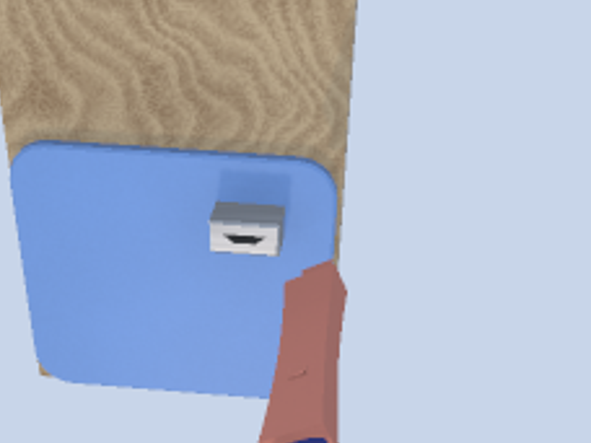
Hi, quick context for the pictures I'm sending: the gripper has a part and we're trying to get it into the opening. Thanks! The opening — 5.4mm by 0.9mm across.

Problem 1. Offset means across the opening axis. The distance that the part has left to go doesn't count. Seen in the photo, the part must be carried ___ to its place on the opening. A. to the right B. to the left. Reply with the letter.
B

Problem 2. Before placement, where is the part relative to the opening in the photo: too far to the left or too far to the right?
It's too far to the right.

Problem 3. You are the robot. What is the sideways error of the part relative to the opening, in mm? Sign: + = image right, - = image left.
+10.7 mm

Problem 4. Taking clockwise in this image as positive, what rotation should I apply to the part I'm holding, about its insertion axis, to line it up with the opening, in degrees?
+26°

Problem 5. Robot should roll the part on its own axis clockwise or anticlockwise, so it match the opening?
clockwise

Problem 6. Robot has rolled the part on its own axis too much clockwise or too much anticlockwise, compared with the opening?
anticlockwise
